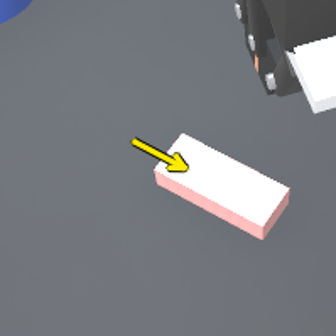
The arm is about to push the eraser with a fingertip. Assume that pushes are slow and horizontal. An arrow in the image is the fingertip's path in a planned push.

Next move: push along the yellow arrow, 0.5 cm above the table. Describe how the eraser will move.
It slides along with almost no turn.

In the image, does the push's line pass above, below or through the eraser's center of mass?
Through it

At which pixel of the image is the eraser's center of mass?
(221, 186)

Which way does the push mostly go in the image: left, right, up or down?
right

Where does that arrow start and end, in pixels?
From (134, 141) to (184, 168)
